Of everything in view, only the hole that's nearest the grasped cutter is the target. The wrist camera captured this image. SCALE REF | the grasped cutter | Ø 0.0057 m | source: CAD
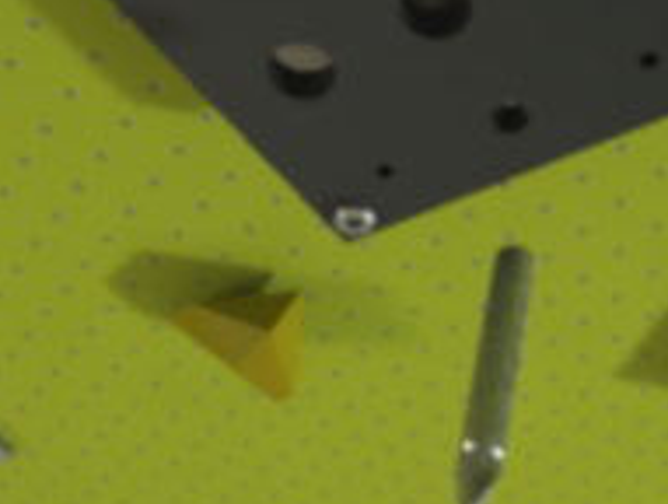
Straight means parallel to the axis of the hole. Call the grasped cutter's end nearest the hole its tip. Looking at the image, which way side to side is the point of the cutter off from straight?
Right
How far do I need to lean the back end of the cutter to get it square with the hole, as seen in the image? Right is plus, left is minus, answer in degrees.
9°
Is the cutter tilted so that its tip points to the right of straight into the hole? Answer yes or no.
yes
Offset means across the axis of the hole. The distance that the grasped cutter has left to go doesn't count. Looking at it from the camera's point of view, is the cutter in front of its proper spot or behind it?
front
